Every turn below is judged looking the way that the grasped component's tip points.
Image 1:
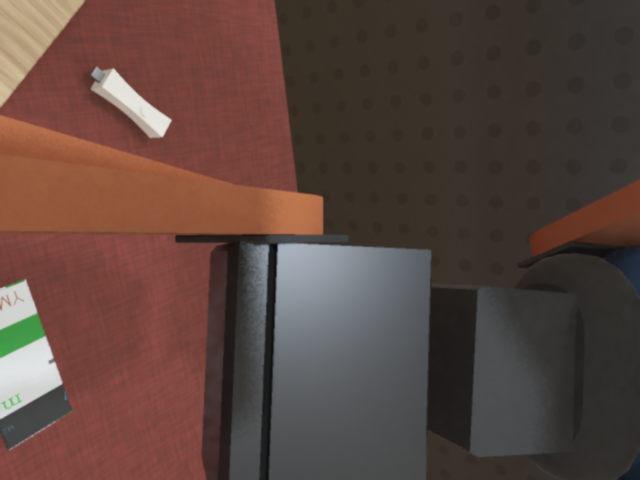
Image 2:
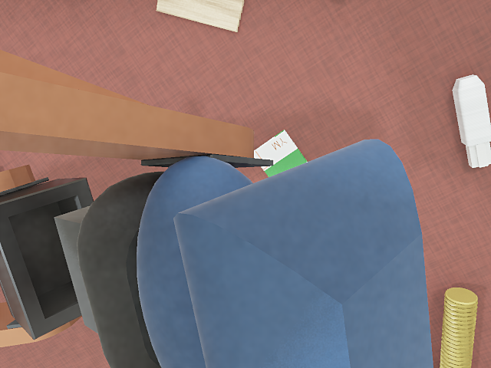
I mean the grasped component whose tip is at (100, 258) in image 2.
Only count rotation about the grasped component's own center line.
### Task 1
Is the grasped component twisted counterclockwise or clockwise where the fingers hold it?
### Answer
Counterclockwise
